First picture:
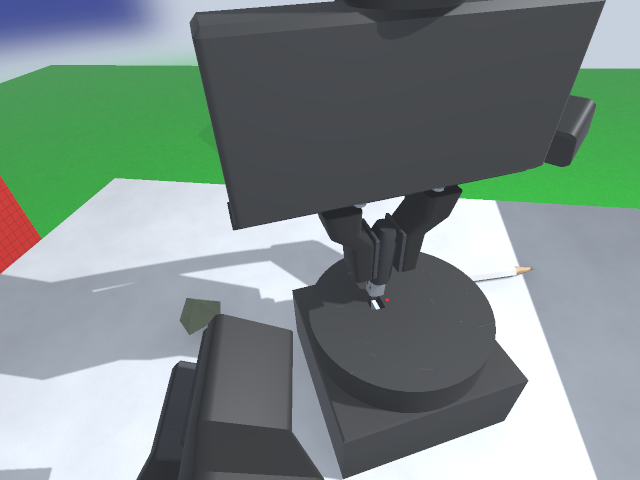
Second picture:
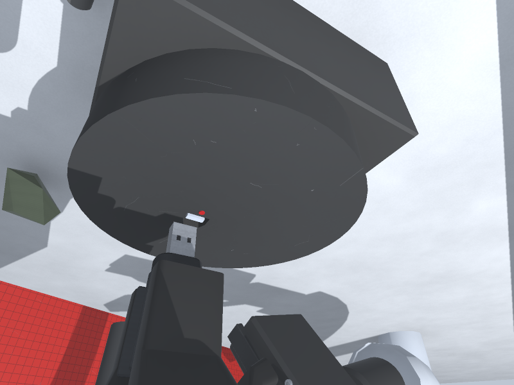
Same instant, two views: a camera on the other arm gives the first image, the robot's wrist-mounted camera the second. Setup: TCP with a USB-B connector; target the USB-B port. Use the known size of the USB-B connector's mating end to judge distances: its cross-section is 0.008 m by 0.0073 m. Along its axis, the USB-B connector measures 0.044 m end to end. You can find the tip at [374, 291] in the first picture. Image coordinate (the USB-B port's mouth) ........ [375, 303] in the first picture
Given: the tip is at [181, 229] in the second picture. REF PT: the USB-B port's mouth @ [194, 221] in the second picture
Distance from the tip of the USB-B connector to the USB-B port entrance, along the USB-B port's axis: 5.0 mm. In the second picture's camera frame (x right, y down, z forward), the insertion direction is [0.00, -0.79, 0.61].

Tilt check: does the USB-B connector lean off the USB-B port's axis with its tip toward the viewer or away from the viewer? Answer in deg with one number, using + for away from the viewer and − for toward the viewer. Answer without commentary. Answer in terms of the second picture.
2
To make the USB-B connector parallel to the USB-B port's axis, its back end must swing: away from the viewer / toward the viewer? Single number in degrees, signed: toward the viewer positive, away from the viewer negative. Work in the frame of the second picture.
-2
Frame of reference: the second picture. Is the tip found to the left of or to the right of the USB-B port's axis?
left
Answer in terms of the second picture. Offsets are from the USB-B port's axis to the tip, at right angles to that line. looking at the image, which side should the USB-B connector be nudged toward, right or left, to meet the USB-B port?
right
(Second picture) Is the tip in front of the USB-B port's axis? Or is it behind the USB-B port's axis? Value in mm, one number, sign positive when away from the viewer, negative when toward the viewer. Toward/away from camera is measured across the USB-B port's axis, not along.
-1.8
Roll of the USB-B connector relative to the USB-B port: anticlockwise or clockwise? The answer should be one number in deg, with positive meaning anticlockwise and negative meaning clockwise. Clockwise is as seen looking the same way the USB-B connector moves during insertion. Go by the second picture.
0
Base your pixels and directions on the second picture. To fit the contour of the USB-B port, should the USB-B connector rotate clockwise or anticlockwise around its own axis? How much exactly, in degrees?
0°
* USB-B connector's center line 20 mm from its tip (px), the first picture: [378, 264]
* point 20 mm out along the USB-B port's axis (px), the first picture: [378, 276]
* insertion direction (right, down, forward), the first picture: [0.04, 0.78, 0.63]
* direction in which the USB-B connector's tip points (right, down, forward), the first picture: [-0.02, 0.77, 0.64]
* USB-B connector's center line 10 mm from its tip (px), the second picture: [178, 255]
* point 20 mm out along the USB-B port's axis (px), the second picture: [187, 274]
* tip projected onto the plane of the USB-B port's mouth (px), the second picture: [183, 216]
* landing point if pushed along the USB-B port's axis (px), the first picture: [373, 297]
